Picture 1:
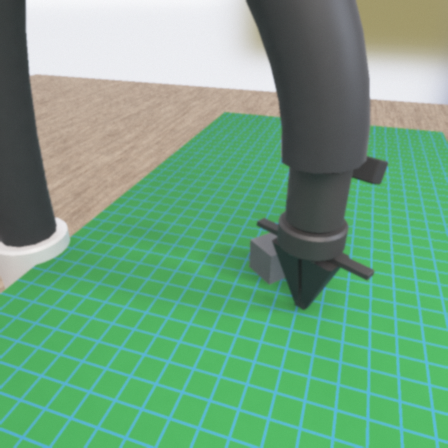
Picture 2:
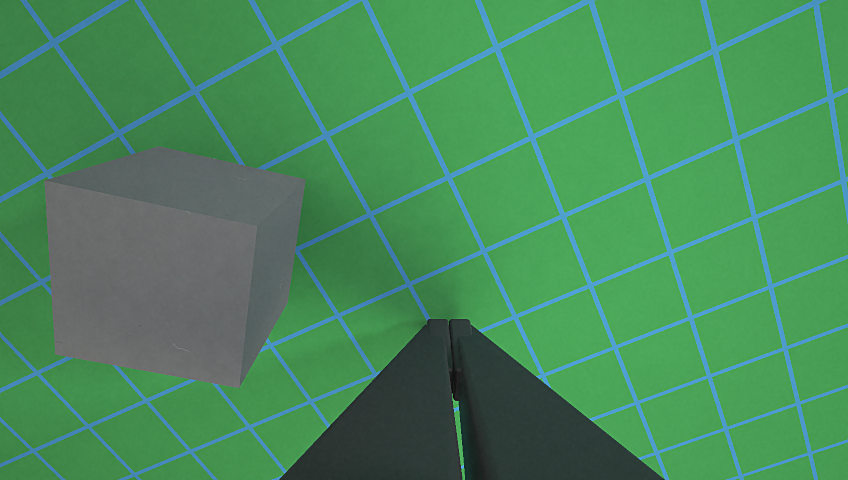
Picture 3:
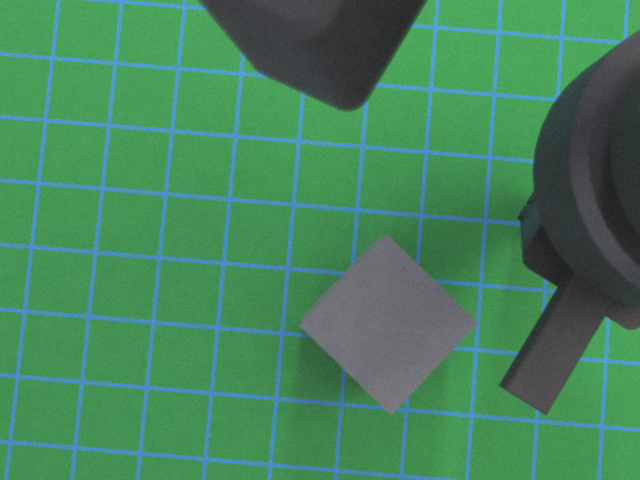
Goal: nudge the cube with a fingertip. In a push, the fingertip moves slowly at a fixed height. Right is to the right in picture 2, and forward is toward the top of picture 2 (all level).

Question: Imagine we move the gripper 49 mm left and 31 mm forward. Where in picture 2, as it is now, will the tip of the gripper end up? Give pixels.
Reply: [265, 231]

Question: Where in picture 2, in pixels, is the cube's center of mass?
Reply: [195, 256]

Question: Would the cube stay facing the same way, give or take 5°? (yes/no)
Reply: no

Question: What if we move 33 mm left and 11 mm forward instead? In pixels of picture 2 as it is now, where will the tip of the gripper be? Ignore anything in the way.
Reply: [332, 299]

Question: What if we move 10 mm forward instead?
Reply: [448, 300]
